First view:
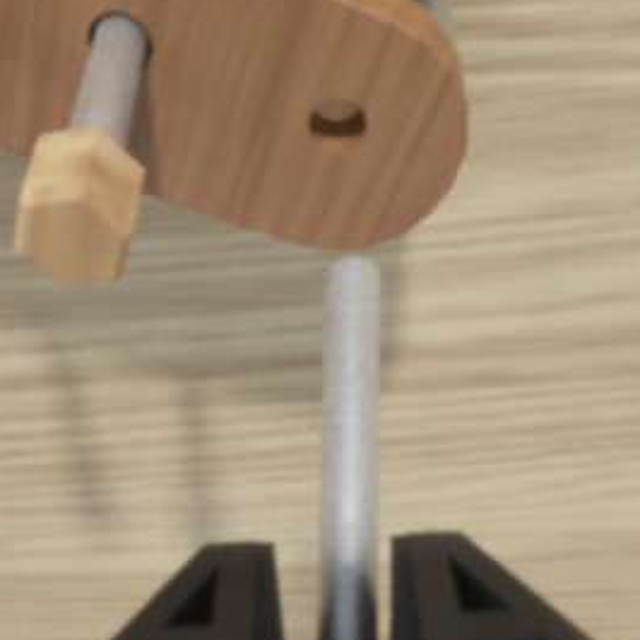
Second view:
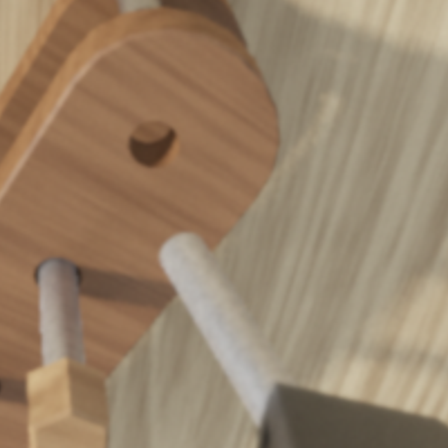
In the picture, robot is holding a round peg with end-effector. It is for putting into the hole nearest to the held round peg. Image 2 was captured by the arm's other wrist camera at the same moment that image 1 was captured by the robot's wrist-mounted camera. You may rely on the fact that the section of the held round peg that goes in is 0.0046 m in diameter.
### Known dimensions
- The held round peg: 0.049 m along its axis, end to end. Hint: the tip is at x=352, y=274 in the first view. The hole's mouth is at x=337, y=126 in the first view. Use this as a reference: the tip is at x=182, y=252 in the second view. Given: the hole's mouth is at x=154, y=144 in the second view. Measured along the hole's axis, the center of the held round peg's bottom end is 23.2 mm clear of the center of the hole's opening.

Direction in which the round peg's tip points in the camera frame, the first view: [0.02, -0.95, 0.33]
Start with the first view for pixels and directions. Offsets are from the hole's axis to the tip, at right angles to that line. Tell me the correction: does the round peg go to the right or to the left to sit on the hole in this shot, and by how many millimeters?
To the left, 1.0 millimeters
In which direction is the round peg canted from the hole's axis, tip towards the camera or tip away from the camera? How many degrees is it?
Towards, 15 degrees
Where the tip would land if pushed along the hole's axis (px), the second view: x=154, y=136
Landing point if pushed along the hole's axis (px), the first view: x=347, y=124
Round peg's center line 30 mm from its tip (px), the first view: x=347, y=612
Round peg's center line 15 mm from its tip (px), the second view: x=247, y=357
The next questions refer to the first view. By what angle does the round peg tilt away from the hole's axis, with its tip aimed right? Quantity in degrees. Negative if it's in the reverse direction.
2
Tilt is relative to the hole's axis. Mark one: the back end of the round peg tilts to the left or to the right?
left
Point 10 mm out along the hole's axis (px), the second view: x=165, y=190
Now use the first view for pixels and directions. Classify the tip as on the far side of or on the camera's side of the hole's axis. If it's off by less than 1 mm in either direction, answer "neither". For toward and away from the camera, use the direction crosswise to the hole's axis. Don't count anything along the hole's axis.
neither
